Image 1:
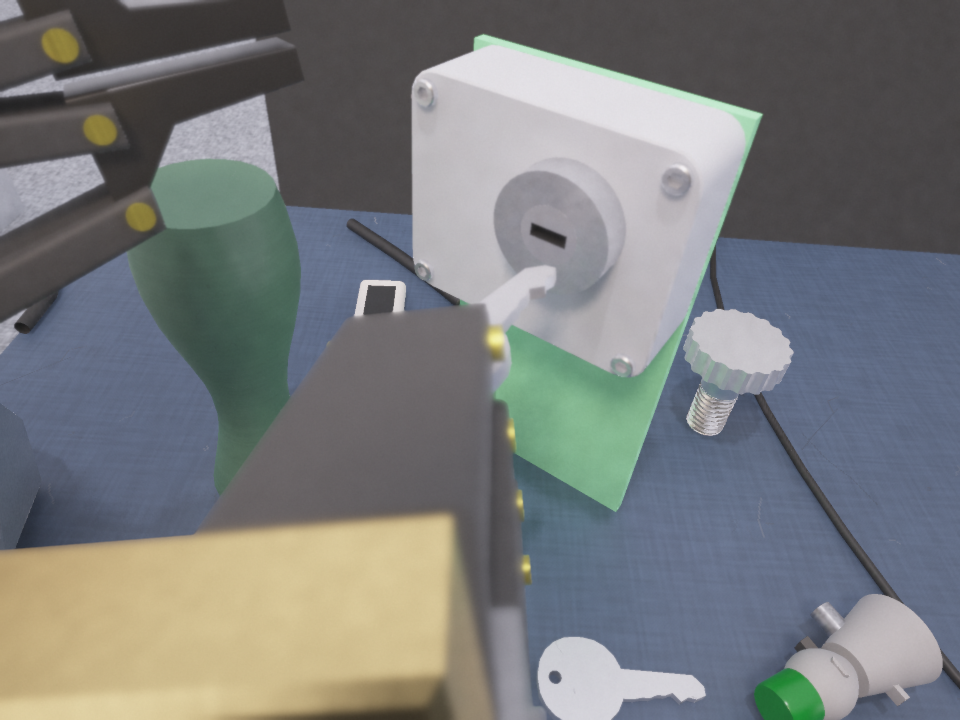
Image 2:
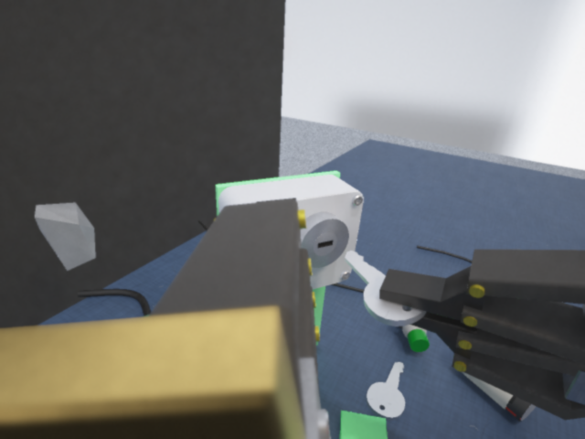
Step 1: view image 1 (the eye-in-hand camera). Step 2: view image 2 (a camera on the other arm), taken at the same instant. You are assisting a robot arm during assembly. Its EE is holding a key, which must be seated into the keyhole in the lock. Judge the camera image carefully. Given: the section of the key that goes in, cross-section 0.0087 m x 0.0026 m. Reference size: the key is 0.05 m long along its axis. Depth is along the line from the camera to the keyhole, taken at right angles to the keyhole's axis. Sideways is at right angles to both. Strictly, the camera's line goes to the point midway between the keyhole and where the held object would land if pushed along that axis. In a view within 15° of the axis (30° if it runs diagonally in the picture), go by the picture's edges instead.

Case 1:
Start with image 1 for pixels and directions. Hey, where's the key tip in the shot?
[550, 272]
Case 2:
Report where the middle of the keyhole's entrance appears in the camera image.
[548, 235]
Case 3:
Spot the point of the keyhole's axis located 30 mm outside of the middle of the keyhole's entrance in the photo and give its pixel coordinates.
[471, 296]
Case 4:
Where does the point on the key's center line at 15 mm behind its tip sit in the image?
[509, 304]
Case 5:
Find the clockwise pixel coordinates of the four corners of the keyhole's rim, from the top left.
[531, 222], [567, 236], [564, 249], [529, 234]
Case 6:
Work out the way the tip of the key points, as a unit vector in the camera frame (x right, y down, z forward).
[0.61, -0.51, 0.61]
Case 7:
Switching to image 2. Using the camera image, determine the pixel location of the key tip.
[349, 253]
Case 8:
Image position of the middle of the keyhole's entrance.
[325, 244]
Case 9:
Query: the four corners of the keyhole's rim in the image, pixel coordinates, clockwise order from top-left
[317, 243], [333, 239], [332, 245], [317, 248]
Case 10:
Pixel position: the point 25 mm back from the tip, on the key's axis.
[377, 281]
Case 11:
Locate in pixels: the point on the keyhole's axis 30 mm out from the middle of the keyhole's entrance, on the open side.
[357, 276]
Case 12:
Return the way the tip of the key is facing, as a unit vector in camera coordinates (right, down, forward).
[-0.39, -0.46, 0.80]
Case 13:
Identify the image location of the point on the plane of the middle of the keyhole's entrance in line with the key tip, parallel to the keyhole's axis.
[337, 242]
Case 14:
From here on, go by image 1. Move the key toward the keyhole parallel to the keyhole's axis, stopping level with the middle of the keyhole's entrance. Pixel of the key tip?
[577, 249]
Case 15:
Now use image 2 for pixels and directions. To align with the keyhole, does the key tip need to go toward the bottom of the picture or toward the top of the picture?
Down
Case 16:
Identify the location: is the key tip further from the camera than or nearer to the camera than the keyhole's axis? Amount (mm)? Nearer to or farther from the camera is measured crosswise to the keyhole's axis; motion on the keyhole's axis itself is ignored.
5.6 mm further
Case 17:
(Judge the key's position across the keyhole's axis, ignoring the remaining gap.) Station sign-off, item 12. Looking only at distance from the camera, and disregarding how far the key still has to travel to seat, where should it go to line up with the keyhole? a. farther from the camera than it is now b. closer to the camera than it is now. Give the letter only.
b
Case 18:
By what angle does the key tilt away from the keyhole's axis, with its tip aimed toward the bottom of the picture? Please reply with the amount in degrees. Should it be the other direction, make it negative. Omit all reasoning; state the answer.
-2
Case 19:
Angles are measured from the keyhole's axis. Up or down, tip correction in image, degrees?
Down 2°
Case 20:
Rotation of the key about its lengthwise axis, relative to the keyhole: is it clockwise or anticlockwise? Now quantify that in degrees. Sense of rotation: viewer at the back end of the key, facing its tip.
13 deg anticlockwise
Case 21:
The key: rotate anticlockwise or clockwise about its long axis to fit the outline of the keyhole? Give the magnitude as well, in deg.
13 deg clockwise
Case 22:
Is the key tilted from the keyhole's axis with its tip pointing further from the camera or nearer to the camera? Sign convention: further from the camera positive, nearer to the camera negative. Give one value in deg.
+2
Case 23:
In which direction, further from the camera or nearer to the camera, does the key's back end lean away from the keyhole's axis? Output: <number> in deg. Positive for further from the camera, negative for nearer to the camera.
-2
